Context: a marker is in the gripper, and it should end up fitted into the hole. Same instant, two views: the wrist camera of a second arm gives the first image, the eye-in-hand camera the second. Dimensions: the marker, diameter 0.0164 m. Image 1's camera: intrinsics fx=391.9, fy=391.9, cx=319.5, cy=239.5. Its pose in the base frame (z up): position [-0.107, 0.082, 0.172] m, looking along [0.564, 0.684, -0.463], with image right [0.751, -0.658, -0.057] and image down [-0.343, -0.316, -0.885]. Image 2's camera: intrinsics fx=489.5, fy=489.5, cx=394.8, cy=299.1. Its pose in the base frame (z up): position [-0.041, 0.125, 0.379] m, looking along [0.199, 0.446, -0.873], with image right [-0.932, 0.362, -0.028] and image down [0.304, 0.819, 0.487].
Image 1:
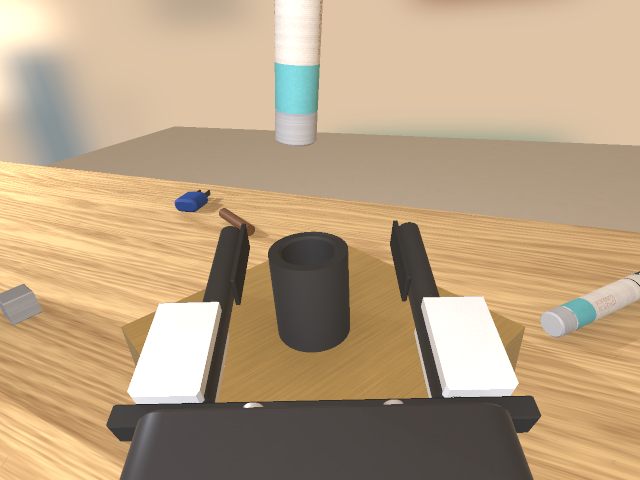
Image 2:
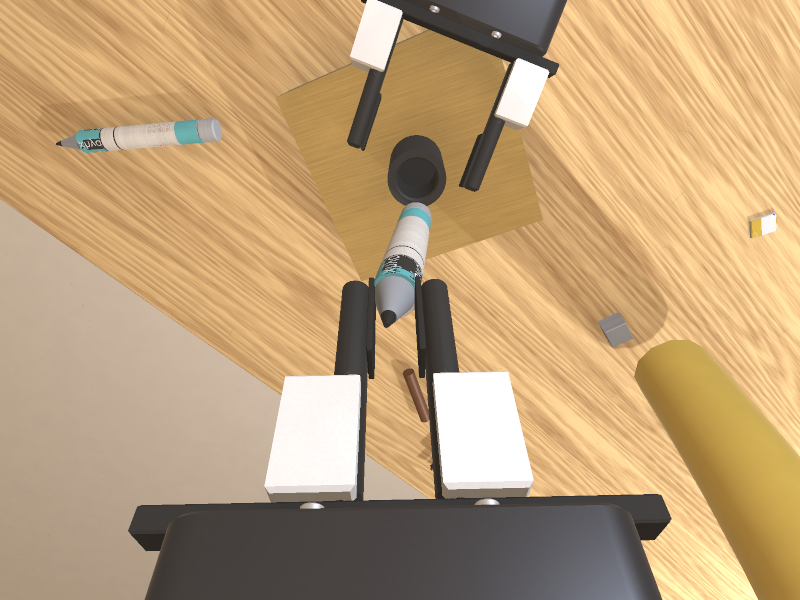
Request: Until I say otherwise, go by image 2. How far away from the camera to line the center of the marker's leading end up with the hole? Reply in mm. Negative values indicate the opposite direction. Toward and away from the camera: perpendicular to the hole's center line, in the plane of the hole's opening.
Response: -7.2
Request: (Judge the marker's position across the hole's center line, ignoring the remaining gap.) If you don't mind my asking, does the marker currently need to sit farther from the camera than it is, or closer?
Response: closer
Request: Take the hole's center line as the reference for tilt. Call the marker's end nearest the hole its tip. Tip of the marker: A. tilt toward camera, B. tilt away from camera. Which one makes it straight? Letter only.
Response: A
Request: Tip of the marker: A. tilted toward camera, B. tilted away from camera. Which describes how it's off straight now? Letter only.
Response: B
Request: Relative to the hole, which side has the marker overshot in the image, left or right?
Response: Left
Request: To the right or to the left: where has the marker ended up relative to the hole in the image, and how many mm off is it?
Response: To the left, 1.1 mm
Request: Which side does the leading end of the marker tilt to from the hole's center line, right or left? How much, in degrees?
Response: 4.3° right
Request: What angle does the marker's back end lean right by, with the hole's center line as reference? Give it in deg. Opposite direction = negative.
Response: -4.3
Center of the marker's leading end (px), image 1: (295, 141)
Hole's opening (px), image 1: (308, 249)
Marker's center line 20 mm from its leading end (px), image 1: (296, 88)
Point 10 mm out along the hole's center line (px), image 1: (306, 229)
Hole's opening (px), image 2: (416, 179)
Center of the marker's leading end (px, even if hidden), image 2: (416, 217)
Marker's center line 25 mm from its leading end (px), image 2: (412, 230)
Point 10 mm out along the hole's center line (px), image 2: (417, 184)
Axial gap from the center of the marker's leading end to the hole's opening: 45.8 mm
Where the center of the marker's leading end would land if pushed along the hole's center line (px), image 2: (415, 191)
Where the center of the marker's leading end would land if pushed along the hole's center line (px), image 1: (304, 242)
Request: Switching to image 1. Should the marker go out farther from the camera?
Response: No
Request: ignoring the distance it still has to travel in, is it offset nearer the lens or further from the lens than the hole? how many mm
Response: further from the lens, 7.2 mm
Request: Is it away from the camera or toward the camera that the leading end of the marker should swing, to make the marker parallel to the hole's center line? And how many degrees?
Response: 3.8° toward
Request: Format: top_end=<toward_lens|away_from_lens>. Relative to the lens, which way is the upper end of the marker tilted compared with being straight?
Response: top_end=toward_lens
